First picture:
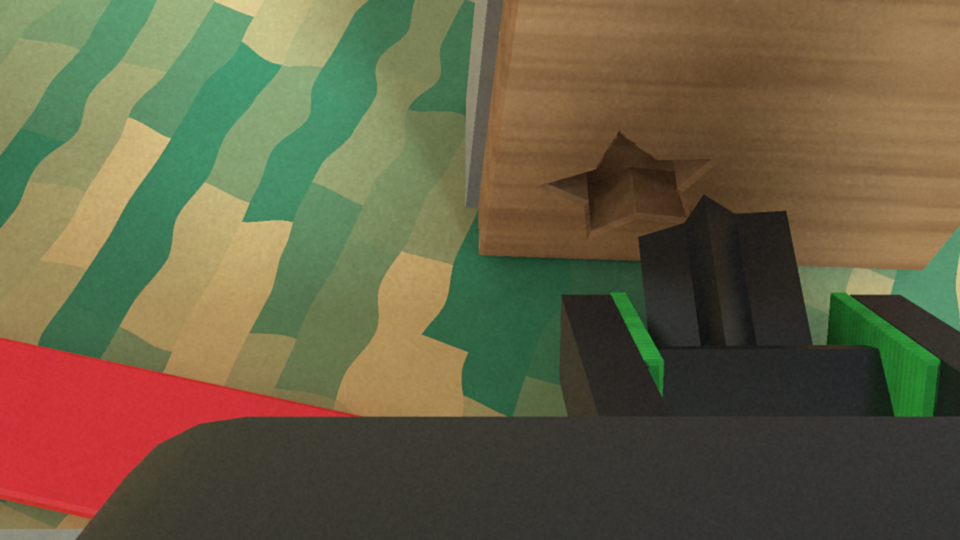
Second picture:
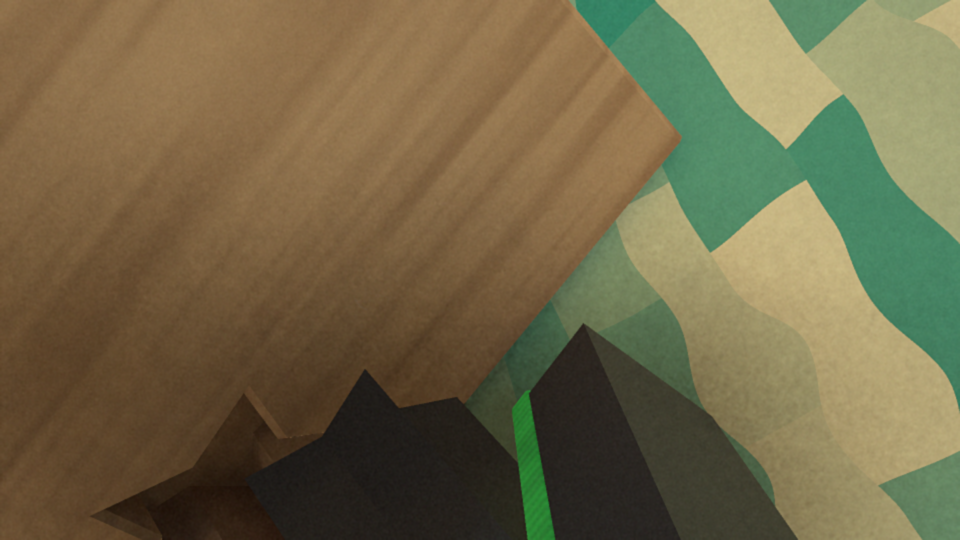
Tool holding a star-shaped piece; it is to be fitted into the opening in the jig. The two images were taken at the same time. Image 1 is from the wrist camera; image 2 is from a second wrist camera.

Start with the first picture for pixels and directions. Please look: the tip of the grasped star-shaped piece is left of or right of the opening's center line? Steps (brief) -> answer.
Tip at [713, 236], opening at [631, 190]
Gap along the axis ≈ 7.2 mm
Pushed straight in, it lands at [707, 193]
Its miss has a component of 75.2 px right
Scale that way ≈ 7.38 px/mm
Offset = 75.2 / 7.38 = 10.2 mm
Final answer: Right

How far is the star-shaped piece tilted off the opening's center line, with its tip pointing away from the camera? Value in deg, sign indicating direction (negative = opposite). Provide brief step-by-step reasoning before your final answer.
Tip at [713, 236]
20 mm back along its center line: [734, 370]
If it were straight, that would be at [734, 370]
The difference has a component of 0.0 px farther from the camera
At about 3.48 px/mm, that's 0.0 / 3.48 = 0.0 mm
Its back end leans asin(0.0 / 20) = 0° that way
Final answer: 0

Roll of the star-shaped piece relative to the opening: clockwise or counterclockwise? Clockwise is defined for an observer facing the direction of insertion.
Counterclockwise

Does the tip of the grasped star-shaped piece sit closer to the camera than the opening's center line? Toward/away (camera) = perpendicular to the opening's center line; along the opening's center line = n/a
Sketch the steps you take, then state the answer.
The first picture: tip at [713, 236], opening at [631, 190]
The second picture: tip at [354, 462], opening at [235, 501]
Let g be the gap along the axis, d the offset away from the first picture's camera, and s the offset to the right in the first picture
s ≈ 10.2 mm
In the first picture it looks 7.4 mm out along the axis: 0.81 g + 0.58 d - 0.03 s = 7.4
In the second picture it looks 9.3 mm across the axis (right is positive): 0.72 d + 0.7 s = 9.3
Solving: g = 7.4 mm, d = 3.0 mm
Final answer: No
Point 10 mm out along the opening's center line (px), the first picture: [637, 251]
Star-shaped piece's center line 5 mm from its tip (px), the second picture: [386, 504]
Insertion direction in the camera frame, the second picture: [-0.58, -0.54, 0.61]
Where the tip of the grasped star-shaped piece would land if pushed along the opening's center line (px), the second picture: [311, 407]

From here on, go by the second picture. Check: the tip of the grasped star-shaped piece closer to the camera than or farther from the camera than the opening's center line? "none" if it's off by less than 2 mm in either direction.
Closer

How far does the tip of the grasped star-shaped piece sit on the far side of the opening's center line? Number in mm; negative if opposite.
-4.6
